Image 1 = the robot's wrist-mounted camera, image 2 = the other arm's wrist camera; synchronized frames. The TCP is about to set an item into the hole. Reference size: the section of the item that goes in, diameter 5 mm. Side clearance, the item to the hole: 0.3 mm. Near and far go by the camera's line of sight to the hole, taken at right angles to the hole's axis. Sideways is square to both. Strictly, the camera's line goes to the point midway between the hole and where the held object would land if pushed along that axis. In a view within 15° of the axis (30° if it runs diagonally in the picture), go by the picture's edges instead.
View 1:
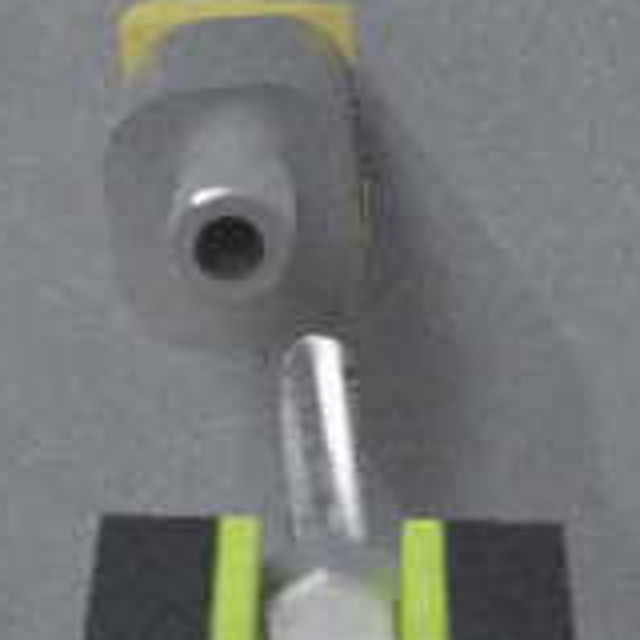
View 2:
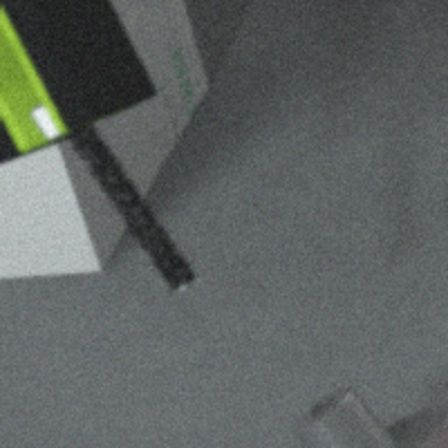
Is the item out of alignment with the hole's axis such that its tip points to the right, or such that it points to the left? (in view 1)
Left
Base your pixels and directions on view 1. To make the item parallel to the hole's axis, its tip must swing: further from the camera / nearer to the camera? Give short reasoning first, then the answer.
Tip at [317, 366]
30 mm back along its center line: [331, 638]
If it were straight, that would be at [309, 593]
The difference has a component of 44.0 px further from the camera
At about 15.46 px/mm, that's 44.0 / 15.46 = 2.8 mm
Its tail end leans asin(2.8 / 30) = 5° that way, so its tip points nearer to the camera
Answer: Further
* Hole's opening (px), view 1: [229, 249]
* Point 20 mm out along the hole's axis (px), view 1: [213, 353]
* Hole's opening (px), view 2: [321, 408]
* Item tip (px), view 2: [186, 287]
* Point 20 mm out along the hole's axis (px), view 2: [231, 292]
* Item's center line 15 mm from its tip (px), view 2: [122, 193]
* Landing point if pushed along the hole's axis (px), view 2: [289, 419]
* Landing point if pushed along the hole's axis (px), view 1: [321, 244]
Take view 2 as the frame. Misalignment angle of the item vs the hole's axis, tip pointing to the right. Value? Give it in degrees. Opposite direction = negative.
-4
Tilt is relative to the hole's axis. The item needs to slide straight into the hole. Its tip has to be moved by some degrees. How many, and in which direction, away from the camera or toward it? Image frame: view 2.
5 degrees, away from the camera.
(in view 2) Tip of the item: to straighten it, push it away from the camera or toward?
Away
